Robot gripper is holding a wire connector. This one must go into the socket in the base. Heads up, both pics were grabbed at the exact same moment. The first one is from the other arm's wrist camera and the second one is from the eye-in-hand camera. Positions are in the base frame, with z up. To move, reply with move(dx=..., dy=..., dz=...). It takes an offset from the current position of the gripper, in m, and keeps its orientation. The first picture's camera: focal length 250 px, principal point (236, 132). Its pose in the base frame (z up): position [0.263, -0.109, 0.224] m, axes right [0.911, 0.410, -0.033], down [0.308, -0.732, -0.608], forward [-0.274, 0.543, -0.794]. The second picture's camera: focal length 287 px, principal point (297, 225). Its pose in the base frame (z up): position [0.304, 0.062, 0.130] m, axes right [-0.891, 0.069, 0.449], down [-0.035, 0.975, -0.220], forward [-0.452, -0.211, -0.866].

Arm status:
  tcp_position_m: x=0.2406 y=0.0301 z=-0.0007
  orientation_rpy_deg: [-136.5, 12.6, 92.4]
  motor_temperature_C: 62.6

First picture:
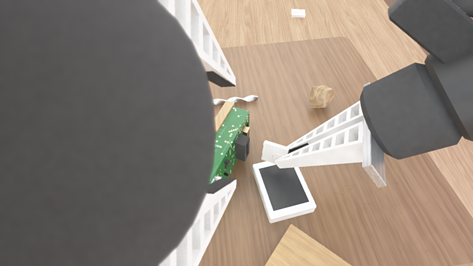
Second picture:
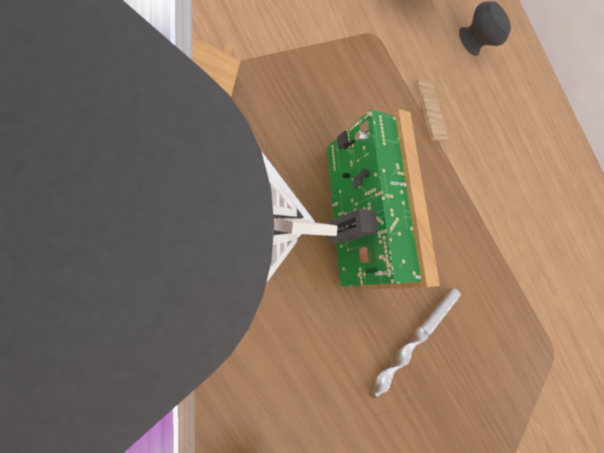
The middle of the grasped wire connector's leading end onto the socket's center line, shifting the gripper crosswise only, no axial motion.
move(dx=0.0000, dy=-0.0029, dz=-0.0054)

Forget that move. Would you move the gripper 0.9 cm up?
move(dx=0.0000, dy=0.0000, dz=0.0090)

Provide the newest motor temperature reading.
62.6 C
